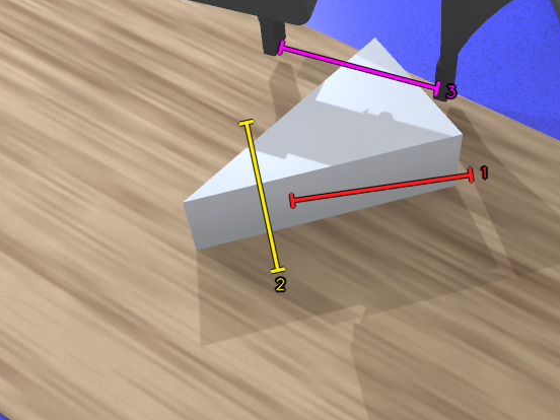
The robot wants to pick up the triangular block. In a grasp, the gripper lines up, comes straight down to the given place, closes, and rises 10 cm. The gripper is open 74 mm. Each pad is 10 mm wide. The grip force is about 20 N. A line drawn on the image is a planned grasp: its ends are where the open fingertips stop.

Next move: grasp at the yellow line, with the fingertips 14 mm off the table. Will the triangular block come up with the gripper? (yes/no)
yes
